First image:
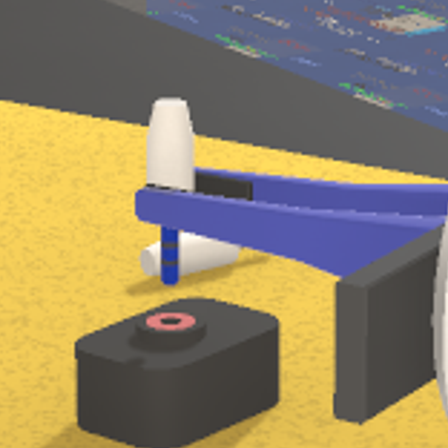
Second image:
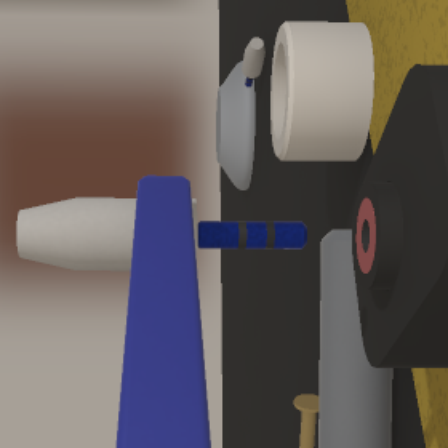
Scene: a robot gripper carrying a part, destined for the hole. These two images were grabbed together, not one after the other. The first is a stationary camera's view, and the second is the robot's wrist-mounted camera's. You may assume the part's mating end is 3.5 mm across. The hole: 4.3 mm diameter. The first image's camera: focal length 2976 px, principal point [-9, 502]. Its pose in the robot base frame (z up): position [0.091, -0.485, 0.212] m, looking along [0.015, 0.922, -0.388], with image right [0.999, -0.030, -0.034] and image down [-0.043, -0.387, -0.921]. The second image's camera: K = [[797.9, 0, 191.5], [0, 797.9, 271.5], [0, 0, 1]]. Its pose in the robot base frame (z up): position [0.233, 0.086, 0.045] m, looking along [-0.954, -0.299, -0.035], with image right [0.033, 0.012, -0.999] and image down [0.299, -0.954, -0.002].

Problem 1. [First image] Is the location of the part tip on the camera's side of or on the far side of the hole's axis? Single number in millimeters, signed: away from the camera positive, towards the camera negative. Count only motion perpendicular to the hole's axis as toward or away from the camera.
0
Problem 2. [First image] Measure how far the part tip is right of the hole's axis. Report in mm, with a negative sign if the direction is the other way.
0
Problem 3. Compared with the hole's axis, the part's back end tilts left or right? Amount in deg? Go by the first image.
right, 1 deg
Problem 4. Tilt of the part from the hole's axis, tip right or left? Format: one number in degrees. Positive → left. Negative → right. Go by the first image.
1
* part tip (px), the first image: [170, 283]
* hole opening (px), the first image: [170, 321]
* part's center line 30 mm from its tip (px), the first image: [170, 132]
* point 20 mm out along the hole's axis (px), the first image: [169, 222]
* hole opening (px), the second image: [365, 236]
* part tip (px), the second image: [305, 235]
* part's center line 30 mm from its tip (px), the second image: [67, 234]
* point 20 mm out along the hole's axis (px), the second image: [208, 235]
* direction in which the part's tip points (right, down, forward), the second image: [1.00, 0.00, 0.05]
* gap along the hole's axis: 8 mm
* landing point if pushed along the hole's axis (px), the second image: [365, 235]
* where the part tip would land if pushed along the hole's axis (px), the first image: [170, 321]
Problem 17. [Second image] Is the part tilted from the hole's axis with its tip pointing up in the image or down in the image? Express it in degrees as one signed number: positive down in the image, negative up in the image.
0
